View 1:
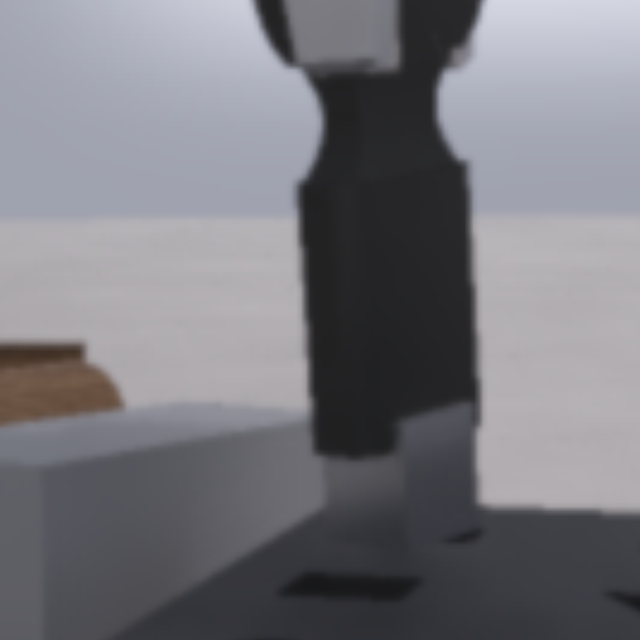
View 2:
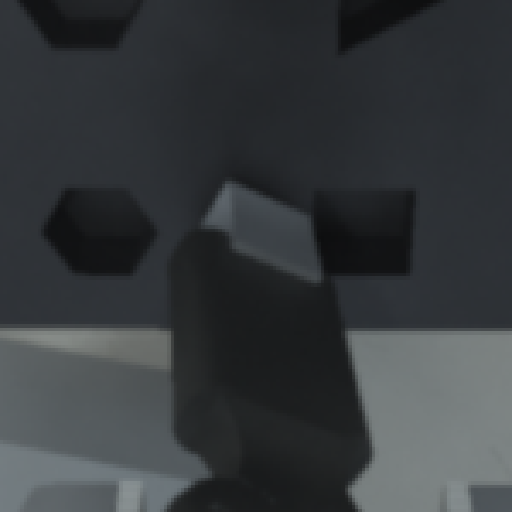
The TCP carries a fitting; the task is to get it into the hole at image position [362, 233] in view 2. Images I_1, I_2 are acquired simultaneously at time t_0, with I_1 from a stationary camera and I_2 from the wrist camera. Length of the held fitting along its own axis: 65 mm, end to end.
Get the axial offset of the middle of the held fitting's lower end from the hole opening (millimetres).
2.8 mm
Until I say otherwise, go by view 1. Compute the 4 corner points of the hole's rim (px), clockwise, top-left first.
(271, 594), (304, 572), (428, 578), (400, 601)
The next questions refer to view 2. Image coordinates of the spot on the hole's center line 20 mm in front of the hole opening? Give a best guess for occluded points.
(375, 331)
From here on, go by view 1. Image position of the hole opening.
(351, 586)
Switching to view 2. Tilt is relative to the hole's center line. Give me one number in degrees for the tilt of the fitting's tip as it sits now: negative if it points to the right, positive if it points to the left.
+5.2°
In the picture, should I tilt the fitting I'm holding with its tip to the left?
No
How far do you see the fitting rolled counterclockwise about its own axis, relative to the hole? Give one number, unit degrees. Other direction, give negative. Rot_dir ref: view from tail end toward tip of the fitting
-29.3
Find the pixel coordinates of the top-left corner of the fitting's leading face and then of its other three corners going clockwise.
(229, 181), (305, 214), (262, 278), (188, 247)
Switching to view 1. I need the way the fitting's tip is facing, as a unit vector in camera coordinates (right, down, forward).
[0.07, 0.97, 0.22]
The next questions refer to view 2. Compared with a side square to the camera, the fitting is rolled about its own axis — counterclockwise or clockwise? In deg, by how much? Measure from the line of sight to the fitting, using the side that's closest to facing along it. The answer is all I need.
clockwise, 35.5°
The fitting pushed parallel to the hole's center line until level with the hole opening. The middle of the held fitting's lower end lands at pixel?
(246, 219)
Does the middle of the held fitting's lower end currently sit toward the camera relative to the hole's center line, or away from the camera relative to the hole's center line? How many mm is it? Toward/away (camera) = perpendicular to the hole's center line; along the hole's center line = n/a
toward, 2.8 mm
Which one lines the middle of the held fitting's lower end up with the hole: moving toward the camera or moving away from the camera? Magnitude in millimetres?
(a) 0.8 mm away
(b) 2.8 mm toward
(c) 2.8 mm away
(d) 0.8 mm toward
c
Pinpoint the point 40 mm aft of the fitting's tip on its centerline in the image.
(279, 477)
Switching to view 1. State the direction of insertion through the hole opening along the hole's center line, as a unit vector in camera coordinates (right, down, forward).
[0.00, 0.99, 0.15]
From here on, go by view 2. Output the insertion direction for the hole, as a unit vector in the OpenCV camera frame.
[0.00, -0.52, 0.85]
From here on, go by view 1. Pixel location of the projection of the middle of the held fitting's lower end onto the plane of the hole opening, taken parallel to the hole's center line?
(403, 562)
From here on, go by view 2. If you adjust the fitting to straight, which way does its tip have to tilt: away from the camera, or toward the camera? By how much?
Away from the camera, 2.9 degrees
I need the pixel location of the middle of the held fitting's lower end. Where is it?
(246, 231)
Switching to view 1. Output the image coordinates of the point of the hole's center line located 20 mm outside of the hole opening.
(352, 373)
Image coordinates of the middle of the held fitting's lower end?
(403, 534)
